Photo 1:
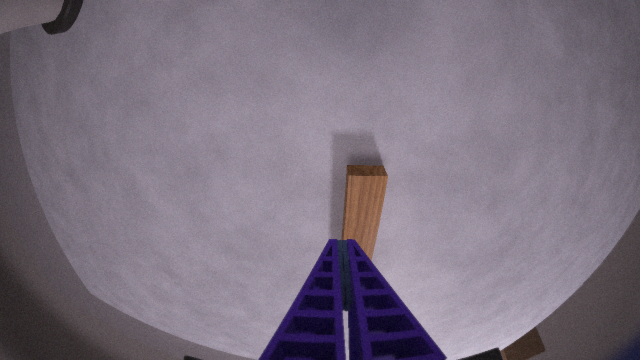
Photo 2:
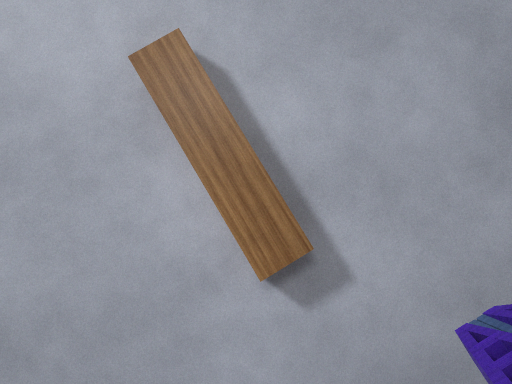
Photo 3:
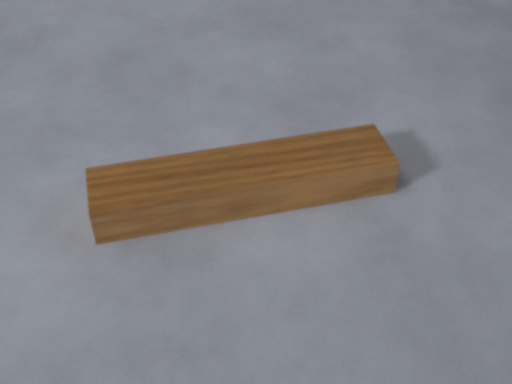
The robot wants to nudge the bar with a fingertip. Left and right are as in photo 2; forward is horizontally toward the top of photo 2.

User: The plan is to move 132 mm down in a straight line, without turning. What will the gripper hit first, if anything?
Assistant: The table
